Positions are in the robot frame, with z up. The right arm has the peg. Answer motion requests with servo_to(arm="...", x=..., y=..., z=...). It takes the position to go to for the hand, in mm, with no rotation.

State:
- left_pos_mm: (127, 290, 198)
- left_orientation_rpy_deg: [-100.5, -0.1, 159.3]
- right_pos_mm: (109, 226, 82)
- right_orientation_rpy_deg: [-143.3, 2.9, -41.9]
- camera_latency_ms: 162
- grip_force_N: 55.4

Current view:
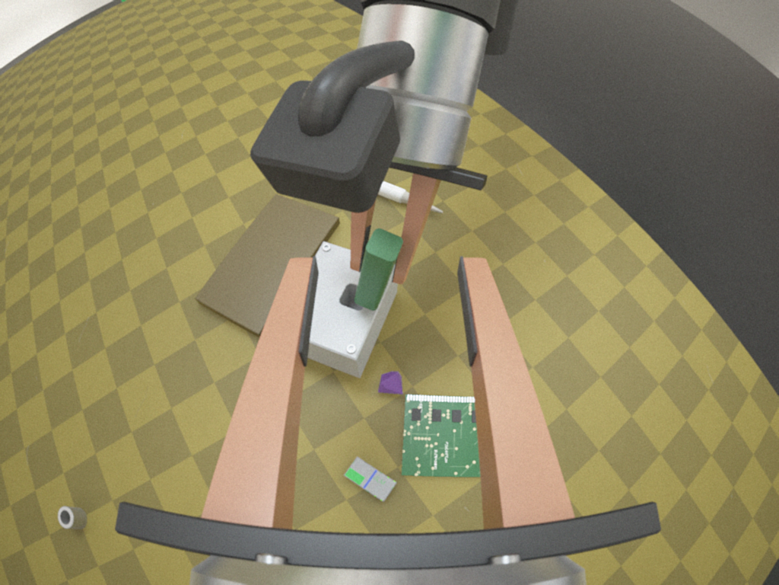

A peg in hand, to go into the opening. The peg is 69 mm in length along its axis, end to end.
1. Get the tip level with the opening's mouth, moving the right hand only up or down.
servo_to(arm="right", x=109, y=226, z=78)
